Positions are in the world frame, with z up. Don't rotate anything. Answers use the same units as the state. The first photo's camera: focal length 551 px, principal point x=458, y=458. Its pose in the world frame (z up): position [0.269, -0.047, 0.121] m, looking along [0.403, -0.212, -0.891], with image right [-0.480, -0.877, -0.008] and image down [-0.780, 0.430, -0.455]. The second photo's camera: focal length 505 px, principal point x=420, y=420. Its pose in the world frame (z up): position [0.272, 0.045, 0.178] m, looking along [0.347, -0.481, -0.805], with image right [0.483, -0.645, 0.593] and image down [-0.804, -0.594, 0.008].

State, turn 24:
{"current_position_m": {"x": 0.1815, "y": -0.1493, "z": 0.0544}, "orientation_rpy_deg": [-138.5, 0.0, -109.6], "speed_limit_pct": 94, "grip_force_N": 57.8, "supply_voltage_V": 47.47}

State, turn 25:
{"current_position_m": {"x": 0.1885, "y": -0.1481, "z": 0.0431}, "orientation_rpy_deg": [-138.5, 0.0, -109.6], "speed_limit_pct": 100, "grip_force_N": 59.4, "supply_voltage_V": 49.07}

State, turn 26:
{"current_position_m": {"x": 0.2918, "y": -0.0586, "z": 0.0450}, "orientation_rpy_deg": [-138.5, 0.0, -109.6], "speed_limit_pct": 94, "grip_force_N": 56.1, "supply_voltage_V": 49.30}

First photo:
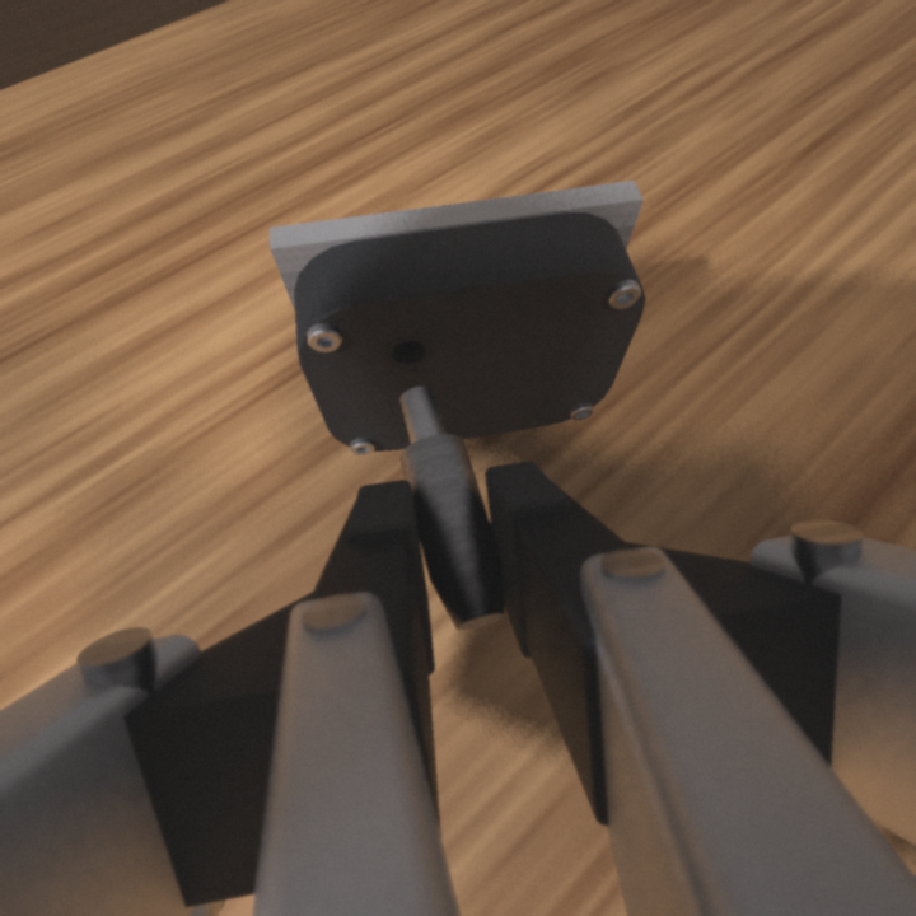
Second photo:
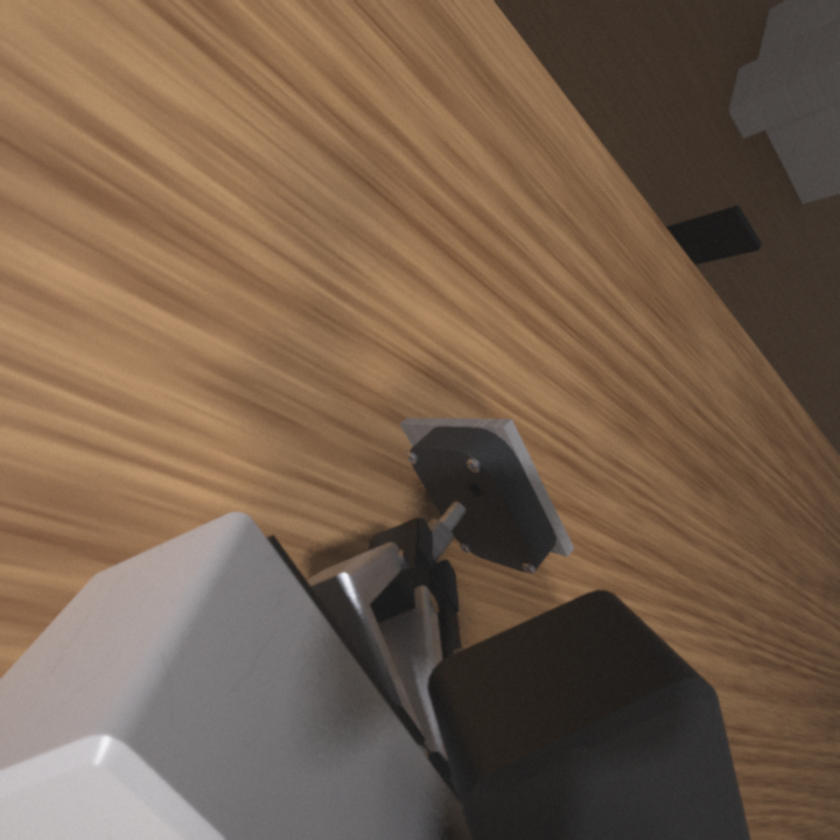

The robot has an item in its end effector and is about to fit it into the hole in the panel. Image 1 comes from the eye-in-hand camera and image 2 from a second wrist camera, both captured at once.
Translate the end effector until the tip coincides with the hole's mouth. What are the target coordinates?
{"x": 0.2995, "y": -0.0612, "z": 0.0449}

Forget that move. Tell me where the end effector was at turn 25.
{"x": 0.1885, "y": -0.1481, "z": 0.0431}
